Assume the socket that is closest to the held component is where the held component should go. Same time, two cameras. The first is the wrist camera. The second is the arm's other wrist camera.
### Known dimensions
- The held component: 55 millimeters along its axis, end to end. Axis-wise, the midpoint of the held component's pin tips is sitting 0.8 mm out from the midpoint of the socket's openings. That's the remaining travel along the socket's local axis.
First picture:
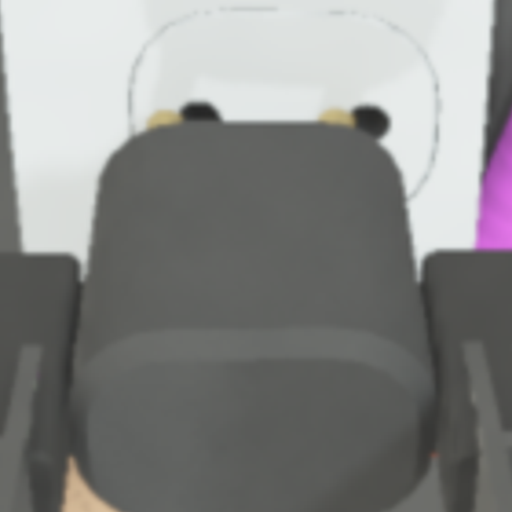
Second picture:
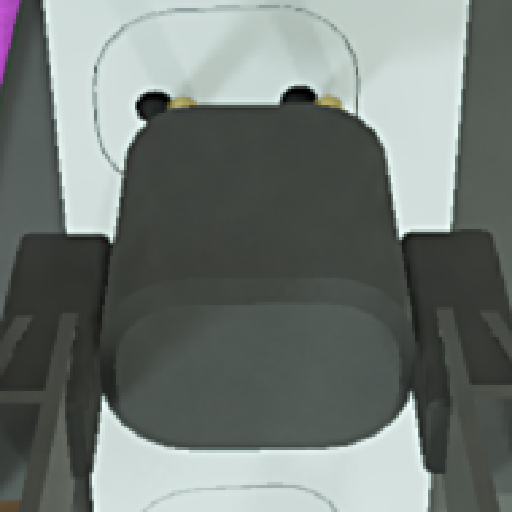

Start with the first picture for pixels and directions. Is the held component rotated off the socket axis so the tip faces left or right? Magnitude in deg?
3° left
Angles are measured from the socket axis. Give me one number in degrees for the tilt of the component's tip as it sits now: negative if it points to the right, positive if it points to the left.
+3°
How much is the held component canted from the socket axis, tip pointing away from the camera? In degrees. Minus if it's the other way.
1
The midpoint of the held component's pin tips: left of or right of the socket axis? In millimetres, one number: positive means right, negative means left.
-4
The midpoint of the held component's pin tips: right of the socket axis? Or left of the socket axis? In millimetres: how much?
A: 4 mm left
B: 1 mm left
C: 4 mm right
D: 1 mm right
A
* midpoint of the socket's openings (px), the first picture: [283, 121]
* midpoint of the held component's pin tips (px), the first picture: [250, 123]
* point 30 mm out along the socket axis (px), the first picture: [272, 277]
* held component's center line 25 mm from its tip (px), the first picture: [251, 248]
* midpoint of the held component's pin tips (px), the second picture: [255, 108]
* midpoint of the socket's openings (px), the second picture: [227, 104]
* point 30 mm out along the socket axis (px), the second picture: [239, 231]
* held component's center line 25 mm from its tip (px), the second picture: [256, 213]
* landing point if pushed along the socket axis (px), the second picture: [255, 105]
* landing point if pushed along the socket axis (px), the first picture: [250, 119]
